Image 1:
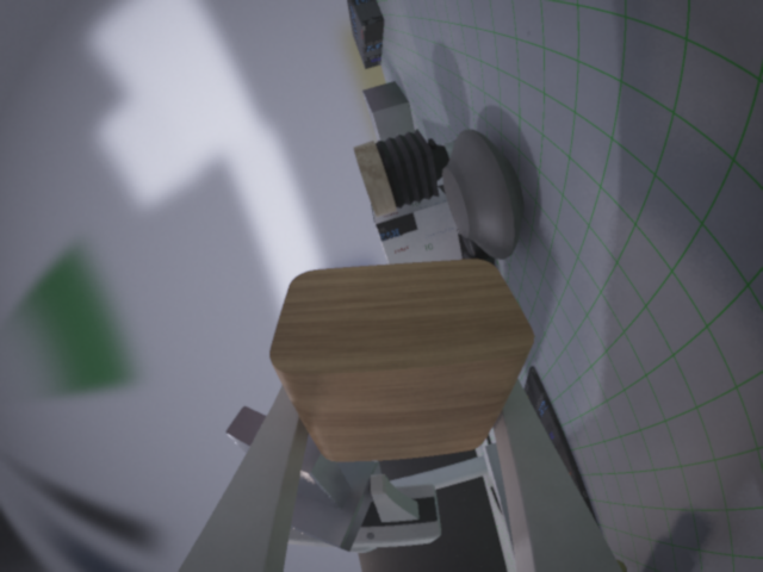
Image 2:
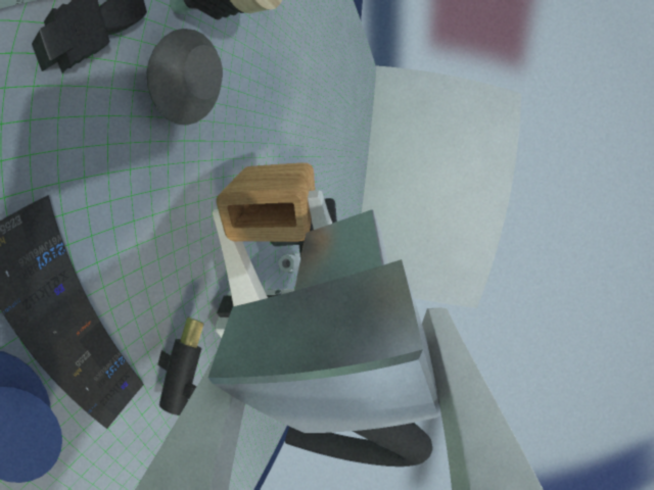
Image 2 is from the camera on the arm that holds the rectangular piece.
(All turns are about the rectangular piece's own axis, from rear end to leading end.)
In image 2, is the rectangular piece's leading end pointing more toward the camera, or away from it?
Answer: away
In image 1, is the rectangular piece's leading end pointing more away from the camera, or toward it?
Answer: toward
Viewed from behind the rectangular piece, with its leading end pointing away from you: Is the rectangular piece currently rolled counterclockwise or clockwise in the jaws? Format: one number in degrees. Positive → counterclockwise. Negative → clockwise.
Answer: +22
